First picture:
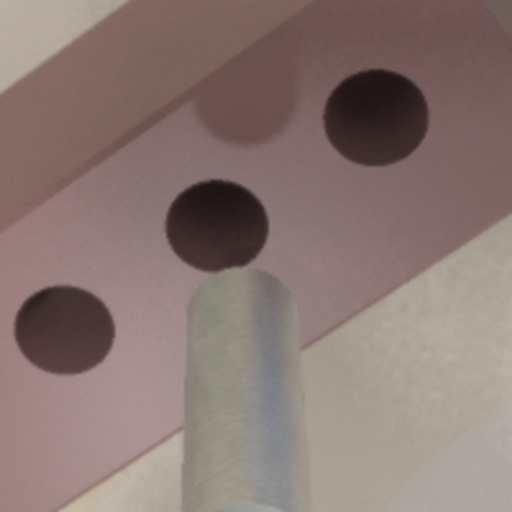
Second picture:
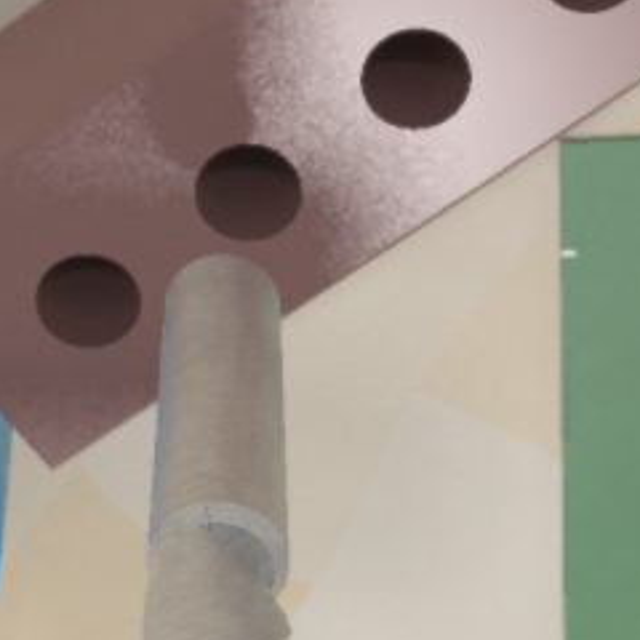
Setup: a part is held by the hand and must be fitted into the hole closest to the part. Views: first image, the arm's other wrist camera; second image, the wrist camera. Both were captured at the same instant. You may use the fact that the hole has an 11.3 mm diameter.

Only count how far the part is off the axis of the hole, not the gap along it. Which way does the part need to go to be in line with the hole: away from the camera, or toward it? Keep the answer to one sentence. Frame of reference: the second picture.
It needs to go toward the camera.

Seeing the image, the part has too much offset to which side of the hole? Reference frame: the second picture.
The left
